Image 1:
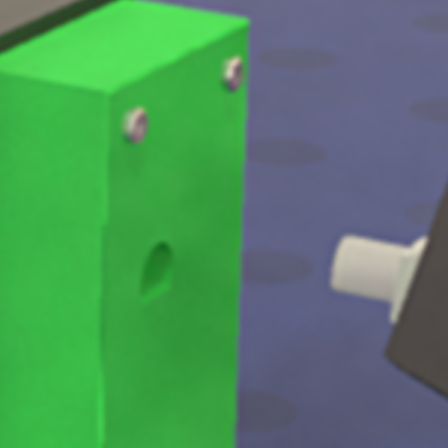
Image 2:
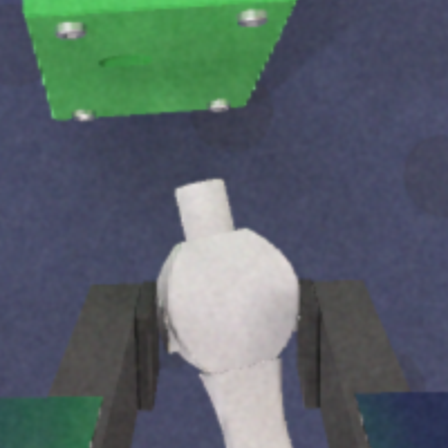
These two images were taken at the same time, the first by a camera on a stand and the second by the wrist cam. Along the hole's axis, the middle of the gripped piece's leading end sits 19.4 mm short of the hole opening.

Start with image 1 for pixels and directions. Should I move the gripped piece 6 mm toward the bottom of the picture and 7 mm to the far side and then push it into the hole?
Not yet. That move goes the wrong way. Tilt the gripped piece's rear end 9 deg to the near side, pivoting on its tip. Roll it 6 deg counterclockwise, as seen from its rear end. Move the gripped piece 6 mm toward the bottom of the picture and 7 mm to the near side. Then guide it straight in.
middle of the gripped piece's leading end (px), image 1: [341, 266]
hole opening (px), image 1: [157, 276]
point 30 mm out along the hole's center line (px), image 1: [391, 327]
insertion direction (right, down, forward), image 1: [-0.84, -0.16, 0.51]
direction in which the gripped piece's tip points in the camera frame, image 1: [-0.91, -0.17, 0.38]
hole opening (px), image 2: [125, 61]
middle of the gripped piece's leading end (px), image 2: [198, 184]
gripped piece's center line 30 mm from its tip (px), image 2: [244, 384]
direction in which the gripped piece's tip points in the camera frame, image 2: [-0.22, -0.98, -0.02]
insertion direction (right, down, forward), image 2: [-0.09, -1.00, 0.05]
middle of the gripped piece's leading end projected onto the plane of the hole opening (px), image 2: [187, 53]
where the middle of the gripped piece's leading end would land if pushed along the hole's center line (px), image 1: [194, 235]
